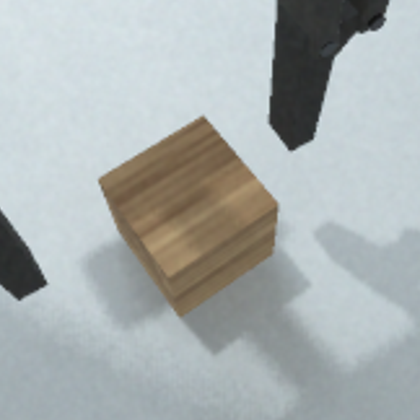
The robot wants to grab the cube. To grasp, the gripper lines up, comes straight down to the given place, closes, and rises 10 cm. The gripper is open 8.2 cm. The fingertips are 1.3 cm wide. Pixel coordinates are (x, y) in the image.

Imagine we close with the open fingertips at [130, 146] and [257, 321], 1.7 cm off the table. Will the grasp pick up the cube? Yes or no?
Yes
